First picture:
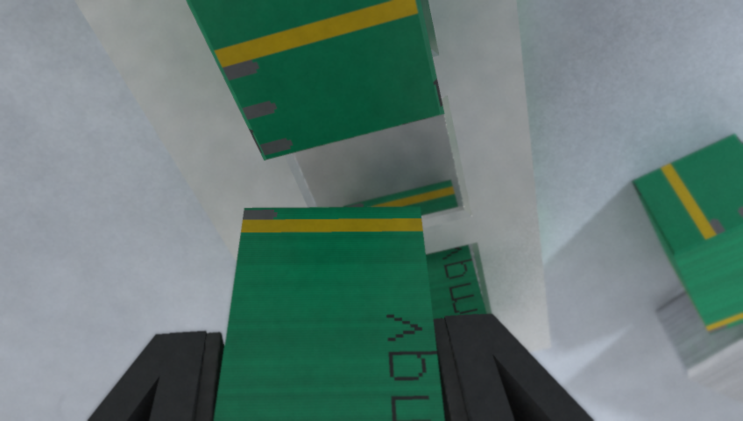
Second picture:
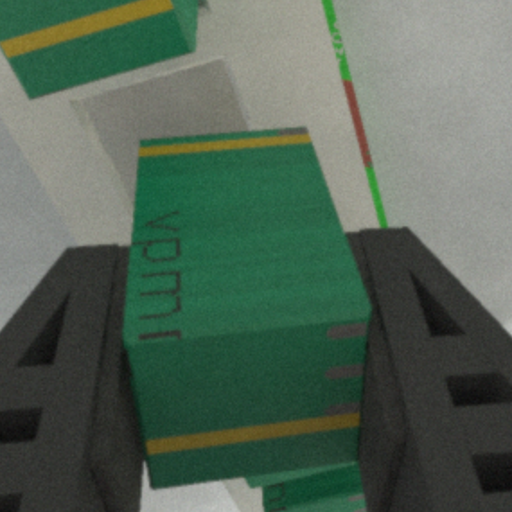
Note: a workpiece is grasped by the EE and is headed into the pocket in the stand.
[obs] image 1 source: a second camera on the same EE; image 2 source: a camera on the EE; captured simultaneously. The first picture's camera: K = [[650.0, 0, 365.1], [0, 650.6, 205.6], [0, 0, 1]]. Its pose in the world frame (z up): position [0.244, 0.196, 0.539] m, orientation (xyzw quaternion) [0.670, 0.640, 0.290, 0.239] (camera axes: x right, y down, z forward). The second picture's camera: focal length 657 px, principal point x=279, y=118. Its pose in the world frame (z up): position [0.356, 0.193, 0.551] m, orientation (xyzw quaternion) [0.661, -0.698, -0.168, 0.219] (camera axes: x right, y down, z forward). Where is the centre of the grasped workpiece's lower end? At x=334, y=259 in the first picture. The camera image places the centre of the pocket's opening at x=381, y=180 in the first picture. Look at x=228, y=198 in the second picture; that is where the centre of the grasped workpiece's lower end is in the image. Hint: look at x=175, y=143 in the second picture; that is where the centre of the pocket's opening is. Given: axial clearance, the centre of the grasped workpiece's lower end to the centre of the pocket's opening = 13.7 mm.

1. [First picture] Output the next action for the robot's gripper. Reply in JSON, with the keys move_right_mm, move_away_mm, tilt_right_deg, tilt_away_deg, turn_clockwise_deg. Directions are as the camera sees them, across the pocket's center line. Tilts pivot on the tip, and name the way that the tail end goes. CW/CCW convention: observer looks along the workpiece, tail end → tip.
{"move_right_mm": 7.2, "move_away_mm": 0.3, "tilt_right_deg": 3, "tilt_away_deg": -2, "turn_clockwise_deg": -15}
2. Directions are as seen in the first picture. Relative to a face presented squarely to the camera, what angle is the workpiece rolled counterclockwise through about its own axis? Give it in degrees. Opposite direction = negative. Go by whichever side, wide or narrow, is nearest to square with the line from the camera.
2
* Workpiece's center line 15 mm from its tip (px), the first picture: x=333, y=368
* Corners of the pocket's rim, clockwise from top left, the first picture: x=285, y=143, x=441, y=102, x=465, y=213, x=331, y=245
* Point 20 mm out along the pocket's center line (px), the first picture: x=398, y=294
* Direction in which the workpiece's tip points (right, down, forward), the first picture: [-0.02, -0.72, 0.69]
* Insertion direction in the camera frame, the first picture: [-0.08, -0.69, 0.72]
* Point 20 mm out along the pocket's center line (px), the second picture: x=167, y=237
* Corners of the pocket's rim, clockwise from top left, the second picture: x=77, y=103, x=222, y=61, x=265, y=178, x=135, y=214
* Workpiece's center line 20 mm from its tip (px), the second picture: x=242, y=316
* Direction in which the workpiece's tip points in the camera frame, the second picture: [-0.14, -0.48, 0.86]
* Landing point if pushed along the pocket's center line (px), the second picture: x=226, y=138
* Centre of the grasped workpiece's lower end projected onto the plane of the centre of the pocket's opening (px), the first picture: x=329, y=185
